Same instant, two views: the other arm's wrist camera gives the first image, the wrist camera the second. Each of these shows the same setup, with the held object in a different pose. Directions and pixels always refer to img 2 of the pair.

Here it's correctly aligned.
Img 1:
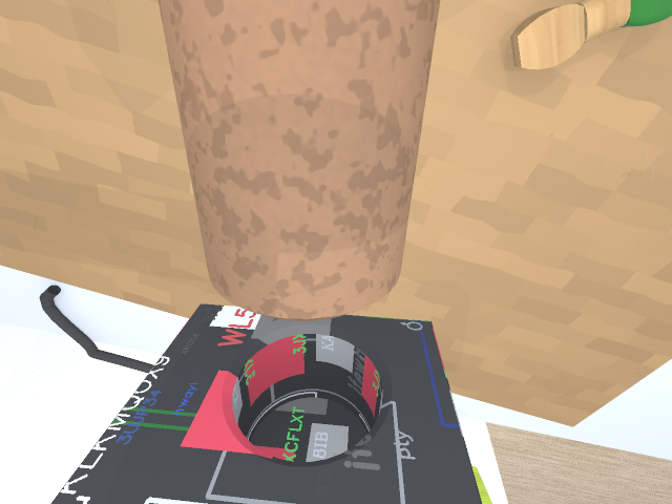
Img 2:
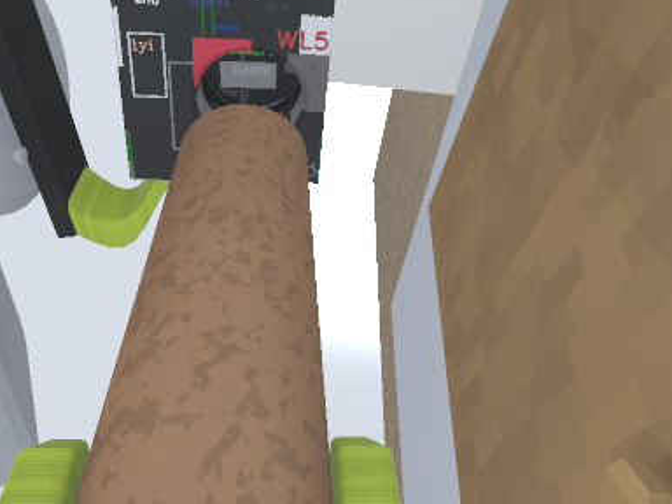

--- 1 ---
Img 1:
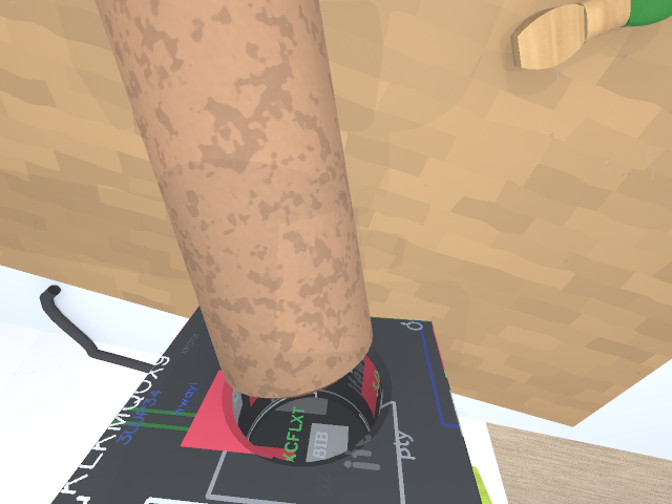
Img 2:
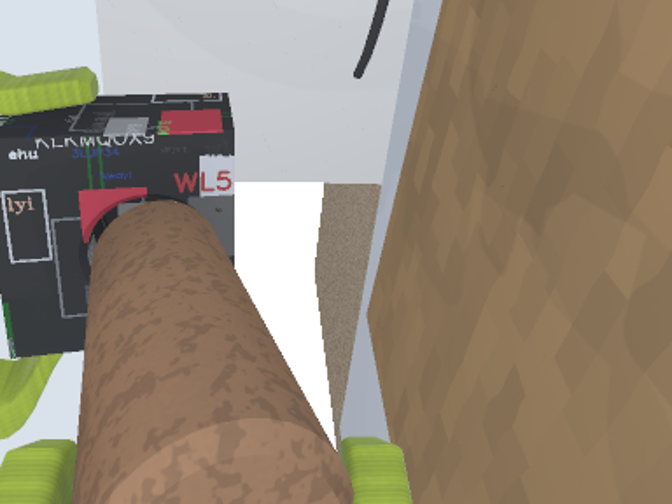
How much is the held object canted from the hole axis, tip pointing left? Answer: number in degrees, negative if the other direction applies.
7

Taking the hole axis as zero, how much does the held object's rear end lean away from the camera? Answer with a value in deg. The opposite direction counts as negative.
-14

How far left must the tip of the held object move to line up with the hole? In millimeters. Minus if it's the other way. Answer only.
1.9
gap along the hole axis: 4.7 mm

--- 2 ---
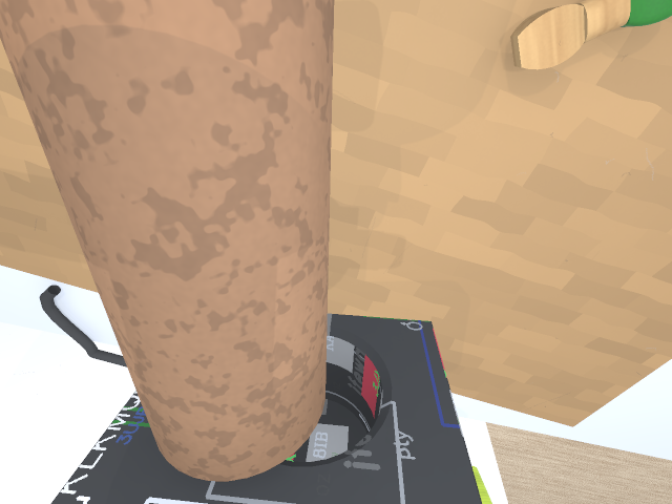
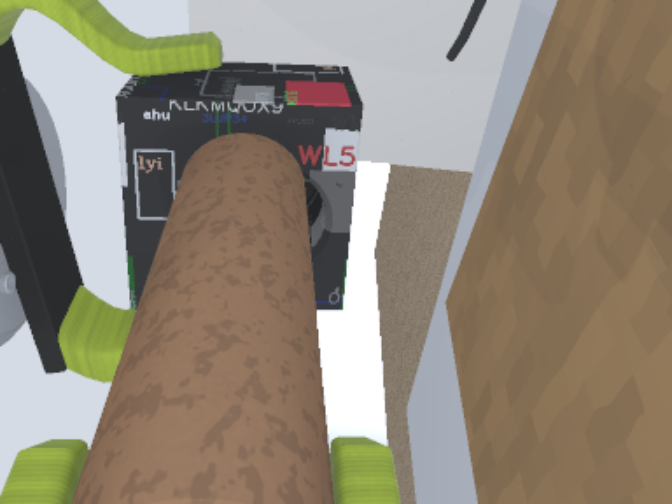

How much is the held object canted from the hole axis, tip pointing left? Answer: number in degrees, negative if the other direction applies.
0

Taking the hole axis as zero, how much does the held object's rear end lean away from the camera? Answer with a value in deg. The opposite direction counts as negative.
0

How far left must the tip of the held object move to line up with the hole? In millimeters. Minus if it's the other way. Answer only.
-5.9
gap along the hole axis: 0.2 mm
